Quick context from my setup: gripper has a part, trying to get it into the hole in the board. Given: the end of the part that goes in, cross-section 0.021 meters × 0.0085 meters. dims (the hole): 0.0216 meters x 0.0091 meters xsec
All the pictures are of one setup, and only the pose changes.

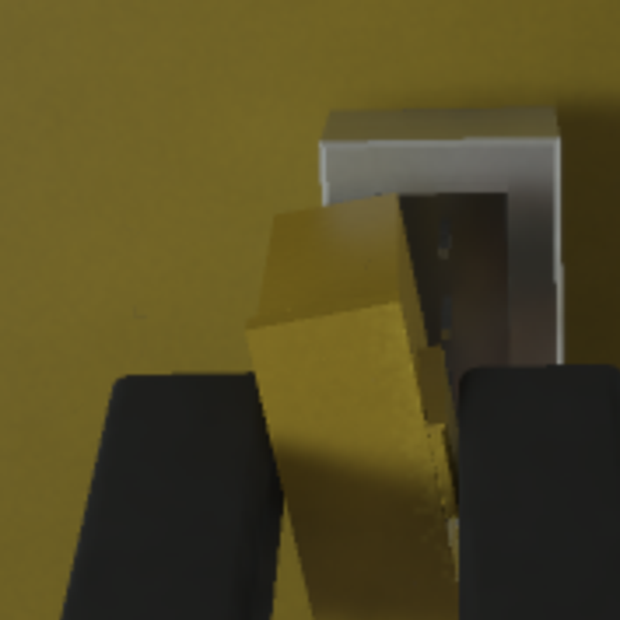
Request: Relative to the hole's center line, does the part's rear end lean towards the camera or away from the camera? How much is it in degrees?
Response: away, 2 deg

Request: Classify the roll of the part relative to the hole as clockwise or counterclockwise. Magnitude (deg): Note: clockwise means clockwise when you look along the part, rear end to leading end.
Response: counterclockwise, 9 deg
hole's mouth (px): (445, 341)
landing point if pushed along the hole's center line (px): (366, 338)
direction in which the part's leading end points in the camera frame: [-0.09, -0.33, 0.94]

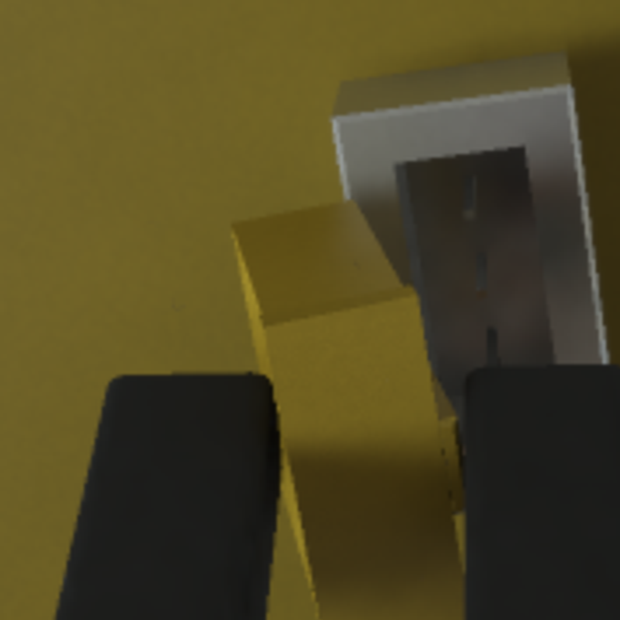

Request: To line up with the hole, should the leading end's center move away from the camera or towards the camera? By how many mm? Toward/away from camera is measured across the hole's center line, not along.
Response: towards, 4.6 mm

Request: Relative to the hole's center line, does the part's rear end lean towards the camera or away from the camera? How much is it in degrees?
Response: towards, 3 deg

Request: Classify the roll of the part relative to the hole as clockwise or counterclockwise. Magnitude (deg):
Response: 0 deg
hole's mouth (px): (481, 301)
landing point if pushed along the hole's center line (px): (319, 346)
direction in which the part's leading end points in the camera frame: [-0.25, -0.30, 0.92]

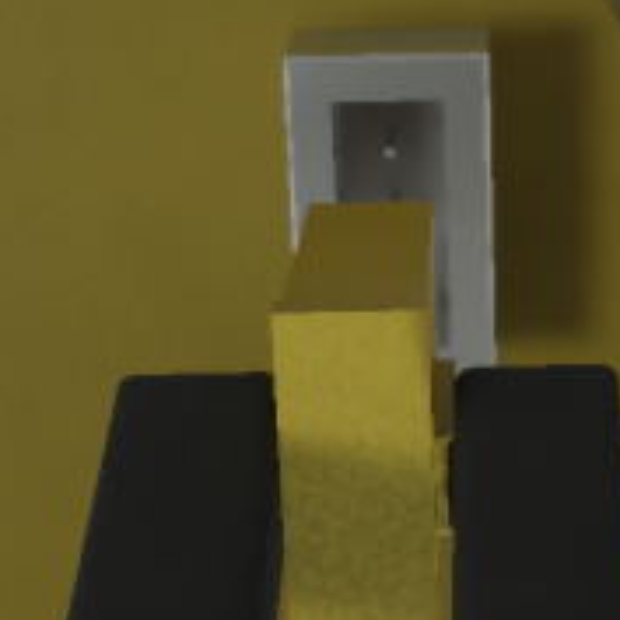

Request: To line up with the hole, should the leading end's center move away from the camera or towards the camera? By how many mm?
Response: 0.0 mm

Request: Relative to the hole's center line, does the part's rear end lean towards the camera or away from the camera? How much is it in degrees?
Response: 0 deg

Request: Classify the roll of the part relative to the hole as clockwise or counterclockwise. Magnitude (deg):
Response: 0 deg
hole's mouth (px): (392, 227)
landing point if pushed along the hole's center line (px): (392, 227)
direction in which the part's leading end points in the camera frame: [-0.05, -0.32, 0.94]
